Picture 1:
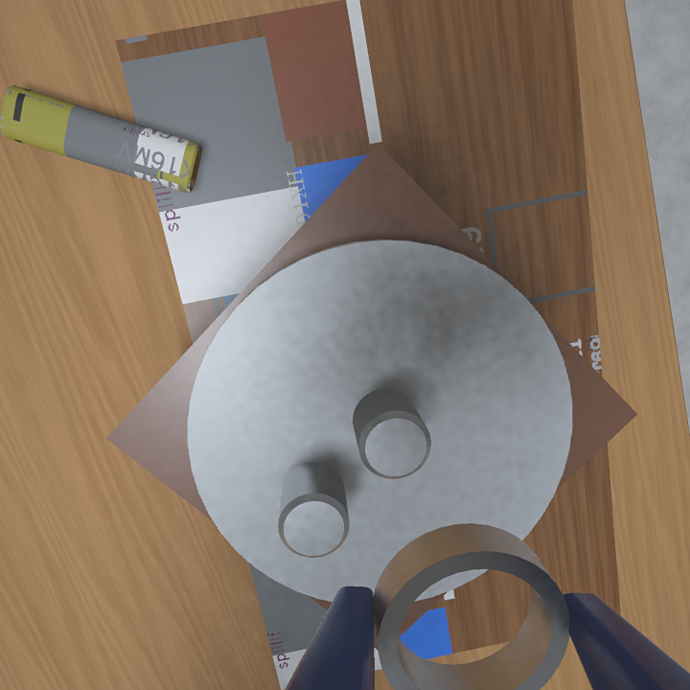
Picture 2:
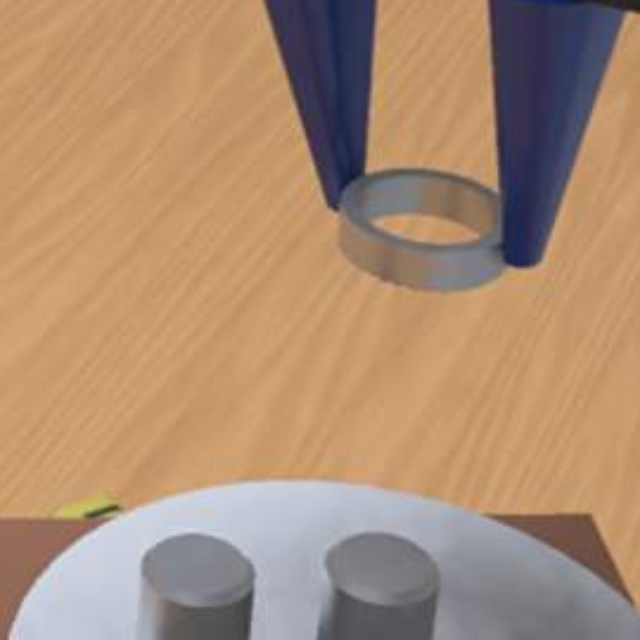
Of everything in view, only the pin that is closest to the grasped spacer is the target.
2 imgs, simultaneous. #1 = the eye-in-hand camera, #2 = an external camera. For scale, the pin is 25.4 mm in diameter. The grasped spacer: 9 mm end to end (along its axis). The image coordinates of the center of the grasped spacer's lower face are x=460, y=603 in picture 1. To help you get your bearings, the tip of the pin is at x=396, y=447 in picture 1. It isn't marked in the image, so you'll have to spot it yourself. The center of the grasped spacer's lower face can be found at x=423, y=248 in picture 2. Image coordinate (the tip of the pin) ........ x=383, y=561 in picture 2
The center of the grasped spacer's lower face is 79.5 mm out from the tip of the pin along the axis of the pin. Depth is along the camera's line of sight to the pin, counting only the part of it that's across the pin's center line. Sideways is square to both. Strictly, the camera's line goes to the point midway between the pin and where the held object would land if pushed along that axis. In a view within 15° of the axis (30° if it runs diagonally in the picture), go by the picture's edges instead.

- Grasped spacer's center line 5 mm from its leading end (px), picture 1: x=468, y=621
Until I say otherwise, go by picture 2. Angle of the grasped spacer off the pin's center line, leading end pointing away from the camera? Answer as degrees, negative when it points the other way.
0
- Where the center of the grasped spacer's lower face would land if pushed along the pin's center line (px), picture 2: x=386, y=559
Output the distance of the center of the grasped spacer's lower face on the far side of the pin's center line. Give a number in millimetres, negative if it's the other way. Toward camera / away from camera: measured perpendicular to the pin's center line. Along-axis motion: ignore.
+1
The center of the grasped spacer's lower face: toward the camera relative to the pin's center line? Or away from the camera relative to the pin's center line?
Away
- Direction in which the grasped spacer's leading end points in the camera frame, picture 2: [-0.02, 0.92, 0.40]
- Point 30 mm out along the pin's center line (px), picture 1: x=412, y=489
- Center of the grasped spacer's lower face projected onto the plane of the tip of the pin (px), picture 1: x=396, y=445
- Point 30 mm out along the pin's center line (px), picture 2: x=396, y=448
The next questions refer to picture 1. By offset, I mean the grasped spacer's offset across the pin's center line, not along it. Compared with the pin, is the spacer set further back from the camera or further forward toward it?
Further forward
